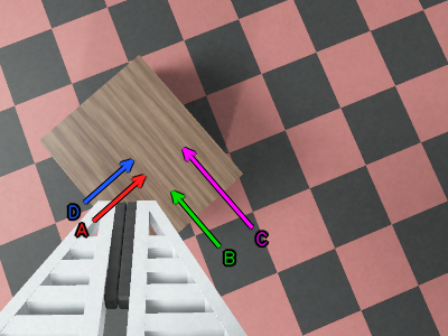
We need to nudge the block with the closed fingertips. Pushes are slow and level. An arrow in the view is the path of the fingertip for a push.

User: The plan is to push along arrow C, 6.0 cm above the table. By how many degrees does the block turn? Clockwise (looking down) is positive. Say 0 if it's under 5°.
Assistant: -14
